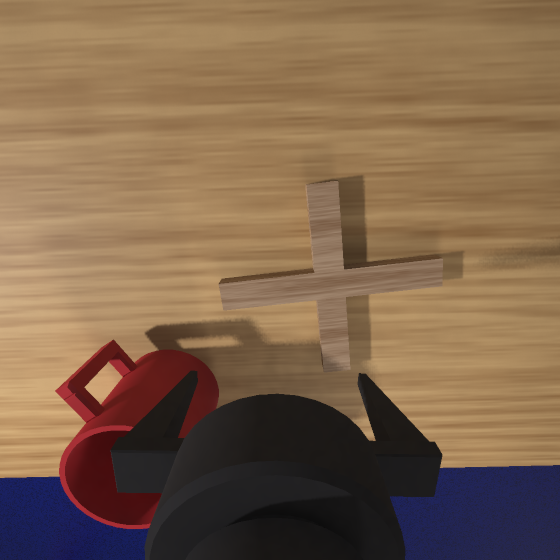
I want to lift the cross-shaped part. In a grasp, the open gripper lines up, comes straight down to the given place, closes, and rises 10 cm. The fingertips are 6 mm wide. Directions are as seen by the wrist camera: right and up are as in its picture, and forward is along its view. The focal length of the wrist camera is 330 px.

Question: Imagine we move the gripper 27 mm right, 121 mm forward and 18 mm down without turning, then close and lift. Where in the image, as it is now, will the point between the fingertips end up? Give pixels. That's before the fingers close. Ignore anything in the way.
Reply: (312, 355)

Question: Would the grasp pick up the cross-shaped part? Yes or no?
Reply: Yes

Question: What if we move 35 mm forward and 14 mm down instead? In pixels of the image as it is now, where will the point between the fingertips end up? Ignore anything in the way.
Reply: (278, 384)

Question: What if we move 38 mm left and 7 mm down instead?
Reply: (192, 392)

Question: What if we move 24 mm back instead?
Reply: (277, 396)
